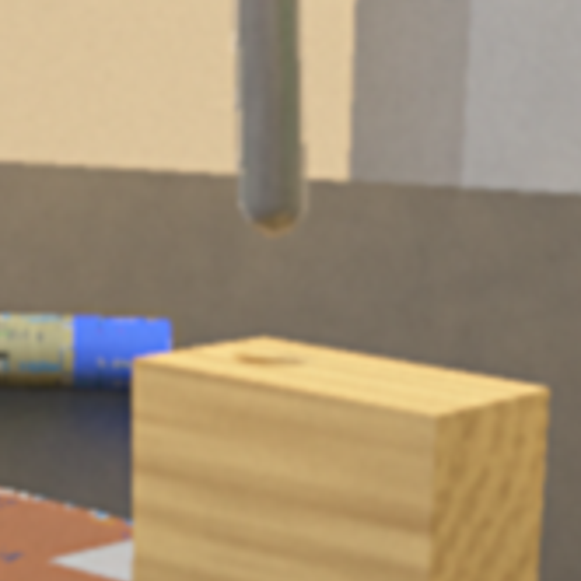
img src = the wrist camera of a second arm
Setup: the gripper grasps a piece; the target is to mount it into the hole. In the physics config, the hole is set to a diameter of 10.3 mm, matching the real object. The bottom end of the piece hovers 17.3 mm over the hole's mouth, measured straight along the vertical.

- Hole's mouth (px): (273, 358)
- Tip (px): (274, 235)
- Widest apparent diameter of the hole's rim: 75 px
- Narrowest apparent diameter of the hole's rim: 13 px
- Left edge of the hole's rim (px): (235, 356)
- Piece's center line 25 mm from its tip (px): (269, 49)
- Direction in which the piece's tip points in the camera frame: [-0.04, 0.96, 0.28]
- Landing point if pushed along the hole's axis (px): (270, 358)
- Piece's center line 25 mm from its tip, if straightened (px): (278, 49)
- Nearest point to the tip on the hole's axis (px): (276, 235)

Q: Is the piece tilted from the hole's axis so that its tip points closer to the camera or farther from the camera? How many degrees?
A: Farther, 1°

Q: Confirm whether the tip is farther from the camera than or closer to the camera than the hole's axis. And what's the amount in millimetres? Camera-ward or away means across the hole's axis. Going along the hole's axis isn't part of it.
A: Can't tell exactly from this view: probably between 6.0 mm closer and 7.0 mm farther. A closer look or another angle would help.
